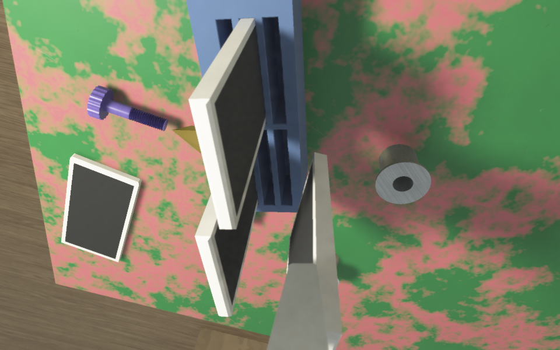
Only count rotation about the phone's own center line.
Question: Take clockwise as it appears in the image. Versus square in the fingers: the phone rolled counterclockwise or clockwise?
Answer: clockwise
